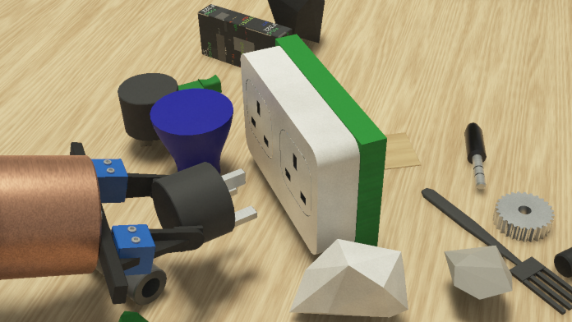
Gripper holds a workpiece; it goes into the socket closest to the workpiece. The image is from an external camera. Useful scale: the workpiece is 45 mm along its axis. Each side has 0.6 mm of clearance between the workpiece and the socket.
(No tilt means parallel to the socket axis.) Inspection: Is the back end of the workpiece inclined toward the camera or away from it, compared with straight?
The back end is inclined 8.6° toward the camera.
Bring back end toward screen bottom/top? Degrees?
Toward screen top, 6.1°
